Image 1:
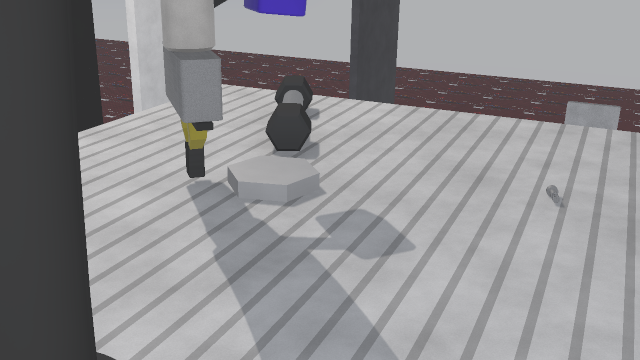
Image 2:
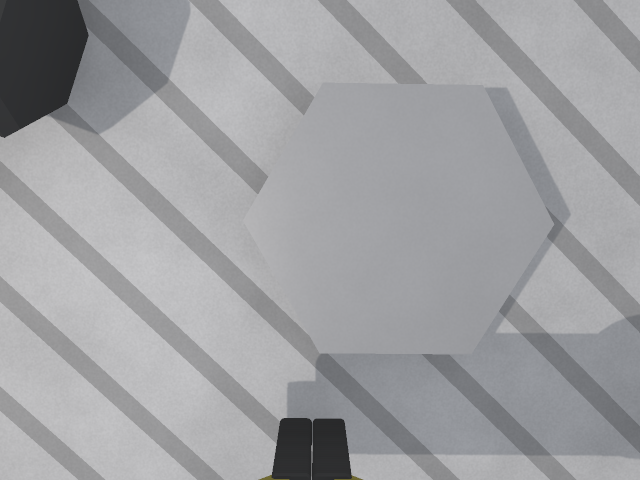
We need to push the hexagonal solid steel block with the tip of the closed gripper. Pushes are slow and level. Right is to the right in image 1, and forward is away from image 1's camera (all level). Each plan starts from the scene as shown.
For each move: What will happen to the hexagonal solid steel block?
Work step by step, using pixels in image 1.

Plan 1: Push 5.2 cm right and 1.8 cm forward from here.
Center of mass: (273, 177)
Path: (195, 174) to (257, 168)
Looking along the push, its line passes 2.2 cm left of the center of mass.
Pushing on the left turns it clockwise.
Answer: It slides, and turns clockwise by about 20° (seen from above).

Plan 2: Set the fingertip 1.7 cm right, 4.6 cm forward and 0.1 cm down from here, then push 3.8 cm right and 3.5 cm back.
Center of mass: (273, 177)
Path: (222, 158) to (259, 171)
Looking along the push, its line passes 0.1 cm right of the center of mass.
That leaves almost no lever to turn it.
Answer: It slides along with almost no turn.

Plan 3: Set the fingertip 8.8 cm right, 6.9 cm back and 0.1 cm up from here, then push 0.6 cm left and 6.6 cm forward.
Center of mass: (273, 177)
Path: (294, 204) to (289, 176)
Looking along the push, its line passes 1.4 cm right of the center of mass.
Pushing on the right turns it counterclockwise.
Answer: It slides, and turns counterclockwise by about 20° (seen from above).

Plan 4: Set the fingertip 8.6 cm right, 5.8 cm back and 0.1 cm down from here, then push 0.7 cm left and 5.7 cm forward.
Center of mass: (273, 177)
Path: (291, 201) to (286, 177)
Looking along the push, its line passes 1.2 cm right of the center of mass.
Pushing on the right turns it counterclockwise.
Answer: It slides, and turns counterclockwise by about 20° (seen from above).

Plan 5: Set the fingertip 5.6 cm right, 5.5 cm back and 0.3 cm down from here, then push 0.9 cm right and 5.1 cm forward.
Center of mass: (273, 177)
Path: (254, 201) to (270, 180)
Looking along the push, its line passes 0.1 cm left of the center of mass.
That leaves almost no lever to turn it.
Answer: It slides along with almost no turn.

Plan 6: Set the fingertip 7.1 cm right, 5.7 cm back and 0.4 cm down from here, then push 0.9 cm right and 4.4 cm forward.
Center of mass: (273, 177)
Path: (272, 204) to (286, 185)
Looking along the push, its line passes 1.5 cm right of the center of mass.
Pushing on the right turns it counterclockwise.
Answer: It slides, and turns counterclockwise by about 25° (seen from above).

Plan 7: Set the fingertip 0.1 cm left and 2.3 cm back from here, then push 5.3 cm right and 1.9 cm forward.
Center of mass: (273, 177)
Path: (189, 183) to (254, 176)
Looking along the push, its line passes 0.1 cm left of the center of mass.
That leaves almost no lever to turn it.
Answer: It slides along with almost no turn.

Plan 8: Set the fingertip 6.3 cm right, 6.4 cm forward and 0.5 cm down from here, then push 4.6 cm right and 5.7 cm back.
Center of mass: (273, 177)
Path: (273, 158) to (321, 179)
Looking along the push, its line passes 3.7 cm left of the center of mass.
Pushing on the left turns it clockwise.
Answer: It slides, and turns clockwise by about 30° (seen from above).
